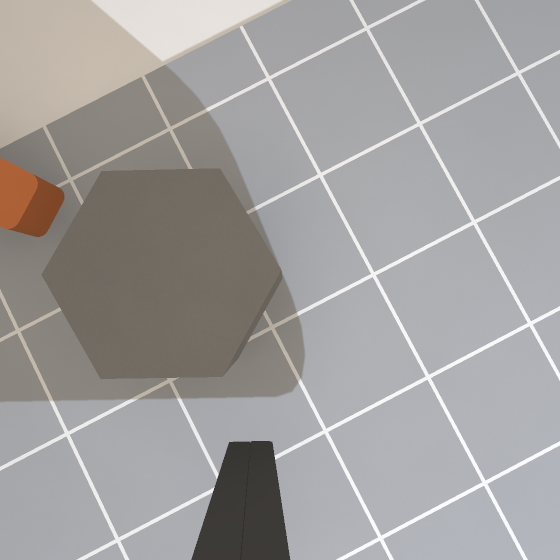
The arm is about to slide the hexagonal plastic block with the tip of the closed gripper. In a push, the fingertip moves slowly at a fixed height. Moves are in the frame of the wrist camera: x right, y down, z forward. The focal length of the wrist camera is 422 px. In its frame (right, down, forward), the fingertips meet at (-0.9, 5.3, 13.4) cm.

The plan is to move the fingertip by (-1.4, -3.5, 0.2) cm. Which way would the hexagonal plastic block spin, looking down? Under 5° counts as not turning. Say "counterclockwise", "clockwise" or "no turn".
no turn

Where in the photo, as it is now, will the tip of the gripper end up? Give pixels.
(207, 335)
